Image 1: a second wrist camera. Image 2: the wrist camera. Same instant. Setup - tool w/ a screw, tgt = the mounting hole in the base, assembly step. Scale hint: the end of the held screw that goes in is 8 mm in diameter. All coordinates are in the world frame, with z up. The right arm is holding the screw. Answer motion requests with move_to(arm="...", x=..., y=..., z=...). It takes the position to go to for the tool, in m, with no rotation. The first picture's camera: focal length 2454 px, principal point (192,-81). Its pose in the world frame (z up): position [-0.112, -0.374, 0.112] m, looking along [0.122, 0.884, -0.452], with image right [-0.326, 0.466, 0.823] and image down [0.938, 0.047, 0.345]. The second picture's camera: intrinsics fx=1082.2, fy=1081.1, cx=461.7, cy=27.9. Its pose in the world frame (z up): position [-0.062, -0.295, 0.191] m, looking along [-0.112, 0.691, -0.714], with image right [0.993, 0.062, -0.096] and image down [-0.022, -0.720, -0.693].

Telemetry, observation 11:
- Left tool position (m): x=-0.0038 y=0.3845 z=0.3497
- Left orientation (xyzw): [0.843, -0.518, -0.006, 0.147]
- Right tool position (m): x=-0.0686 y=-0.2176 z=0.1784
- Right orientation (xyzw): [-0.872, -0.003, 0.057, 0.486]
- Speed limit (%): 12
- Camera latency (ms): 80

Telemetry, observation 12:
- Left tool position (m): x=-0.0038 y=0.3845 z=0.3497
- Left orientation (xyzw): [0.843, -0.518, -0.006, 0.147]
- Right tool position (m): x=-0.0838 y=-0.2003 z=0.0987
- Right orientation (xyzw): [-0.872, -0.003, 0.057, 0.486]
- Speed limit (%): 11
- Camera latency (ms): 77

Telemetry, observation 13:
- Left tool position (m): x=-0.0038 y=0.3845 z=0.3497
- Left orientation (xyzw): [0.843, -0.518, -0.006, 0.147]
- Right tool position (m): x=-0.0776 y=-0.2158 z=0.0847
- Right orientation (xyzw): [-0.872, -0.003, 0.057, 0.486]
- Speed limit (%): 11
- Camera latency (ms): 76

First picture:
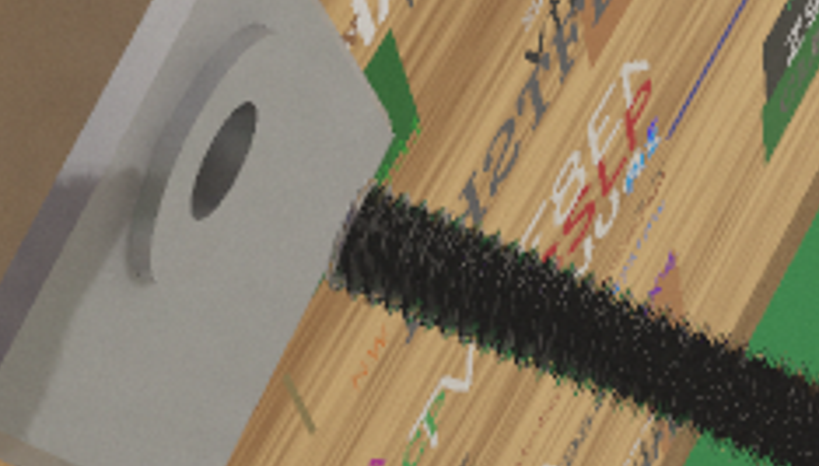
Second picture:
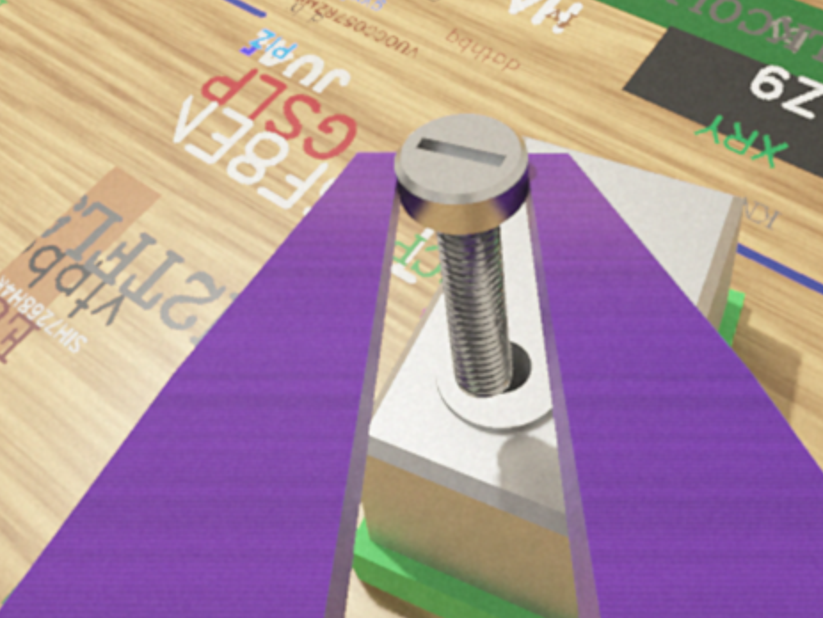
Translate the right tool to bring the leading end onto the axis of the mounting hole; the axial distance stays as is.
move_to(arm="right", x=-0.0759, y=-0.2061, z=0.0836)

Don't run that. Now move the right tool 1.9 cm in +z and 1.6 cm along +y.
move_to(arm="right", x=-0.0776, y=-0.1998, z=0.1037)

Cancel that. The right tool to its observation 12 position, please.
move_to(arm="right", x=-0.0838, y=-0.2003, z=0.0987)
